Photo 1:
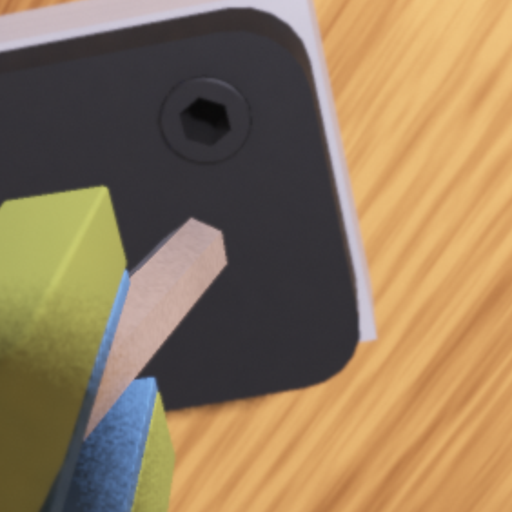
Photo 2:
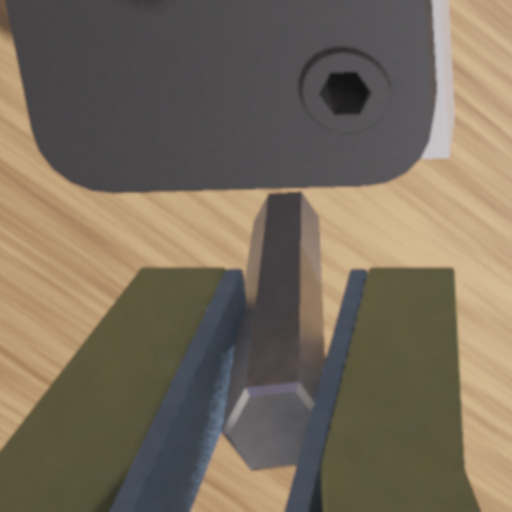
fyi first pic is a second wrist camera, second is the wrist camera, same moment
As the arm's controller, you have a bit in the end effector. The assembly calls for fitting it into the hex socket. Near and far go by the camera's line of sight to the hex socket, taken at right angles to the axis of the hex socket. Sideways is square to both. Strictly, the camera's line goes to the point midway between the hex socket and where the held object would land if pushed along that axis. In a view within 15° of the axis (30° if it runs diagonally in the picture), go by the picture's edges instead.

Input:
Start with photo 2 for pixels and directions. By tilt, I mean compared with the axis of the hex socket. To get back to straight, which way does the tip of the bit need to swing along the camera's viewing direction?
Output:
Toward the camera

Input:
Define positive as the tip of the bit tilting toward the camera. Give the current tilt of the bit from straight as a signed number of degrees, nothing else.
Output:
-13.3

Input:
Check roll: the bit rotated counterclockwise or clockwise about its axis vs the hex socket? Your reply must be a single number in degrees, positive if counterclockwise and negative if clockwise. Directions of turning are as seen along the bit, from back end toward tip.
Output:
-1.8

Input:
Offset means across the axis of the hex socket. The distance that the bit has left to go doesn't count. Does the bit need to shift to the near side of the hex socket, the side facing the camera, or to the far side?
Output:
near

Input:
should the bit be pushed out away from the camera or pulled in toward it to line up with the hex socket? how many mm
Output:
pulled in toward the camera, 3 mm

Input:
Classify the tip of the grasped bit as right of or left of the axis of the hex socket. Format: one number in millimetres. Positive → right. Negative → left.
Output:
-1

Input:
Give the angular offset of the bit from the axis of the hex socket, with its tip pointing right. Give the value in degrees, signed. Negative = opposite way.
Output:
-5.9
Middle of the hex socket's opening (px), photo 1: (205, 122)
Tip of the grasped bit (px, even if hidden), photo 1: (197, 248)
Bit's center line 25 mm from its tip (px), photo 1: (121, 332)
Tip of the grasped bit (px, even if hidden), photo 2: (286, 217)
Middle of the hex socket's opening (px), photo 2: (345, 93)
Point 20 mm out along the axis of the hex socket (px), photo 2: (323, 147)
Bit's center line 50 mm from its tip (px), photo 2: (275, 417)
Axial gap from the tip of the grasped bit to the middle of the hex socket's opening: 36 mm
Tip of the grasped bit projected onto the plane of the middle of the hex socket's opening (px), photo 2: (333, 106)
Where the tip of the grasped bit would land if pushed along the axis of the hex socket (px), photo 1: (221, 131)

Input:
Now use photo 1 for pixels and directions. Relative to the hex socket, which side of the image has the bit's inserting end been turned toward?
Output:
Right
